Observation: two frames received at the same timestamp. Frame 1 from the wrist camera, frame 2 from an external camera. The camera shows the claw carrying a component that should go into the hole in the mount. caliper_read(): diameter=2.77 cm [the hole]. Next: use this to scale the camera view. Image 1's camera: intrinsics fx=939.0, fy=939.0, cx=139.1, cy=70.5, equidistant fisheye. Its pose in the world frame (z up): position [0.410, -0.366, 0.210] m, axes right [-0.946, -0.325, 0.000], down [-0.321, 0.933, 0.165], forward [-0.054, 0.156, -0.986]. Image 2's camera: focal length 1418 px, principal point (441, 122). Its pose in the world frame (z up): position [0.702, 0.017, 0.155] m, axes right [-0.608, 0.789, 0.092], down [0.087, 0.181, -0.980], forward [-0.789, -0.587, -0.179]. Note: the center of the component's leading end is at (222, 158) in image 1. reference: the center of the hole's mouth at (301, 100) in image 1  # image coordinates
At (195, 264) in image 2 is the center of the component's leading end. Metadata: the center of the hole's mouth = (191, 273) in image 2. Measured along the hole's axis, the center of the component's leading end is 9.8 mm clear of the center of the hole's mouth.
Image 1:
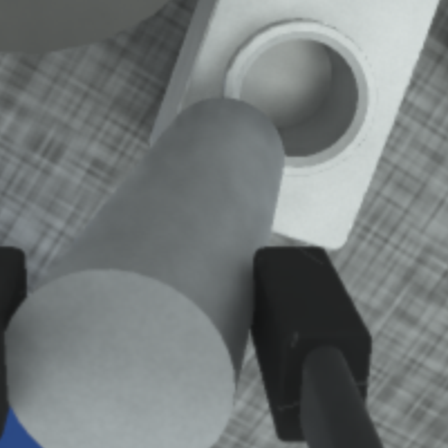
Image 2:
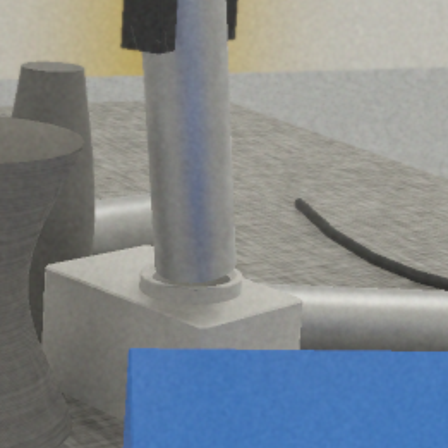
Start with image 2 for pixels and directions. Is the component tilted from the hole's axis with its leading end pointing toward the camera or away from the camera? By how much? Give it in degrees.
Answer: 10 degrees away

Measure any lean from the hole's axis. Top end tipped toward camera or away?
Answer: toward

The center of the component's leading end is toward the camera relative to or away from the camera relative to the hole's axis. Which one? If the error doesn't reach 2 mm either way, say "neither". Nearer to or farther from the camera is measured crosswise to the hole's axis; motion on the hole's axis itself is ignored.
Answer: toward

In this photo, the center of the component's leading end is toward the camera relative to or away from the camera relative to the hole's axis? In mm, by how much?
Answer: 21.6 mm toward

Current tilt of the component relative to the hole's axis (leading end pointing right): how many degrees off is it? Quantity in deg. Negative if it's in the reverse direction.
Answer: 6

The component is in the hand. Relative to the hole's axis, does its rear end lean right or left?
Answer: left
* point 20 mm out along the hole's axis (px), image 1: (317, 119)
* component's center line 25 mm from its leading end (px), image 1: (207, 190)
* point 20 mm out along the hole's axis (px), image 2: (195, 218)
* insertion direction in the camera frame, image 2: [-0.09, 0.98, 0.18]
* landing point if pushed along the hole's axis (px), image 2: (193, 292)
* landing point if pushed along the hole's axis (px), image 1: (218, 147)
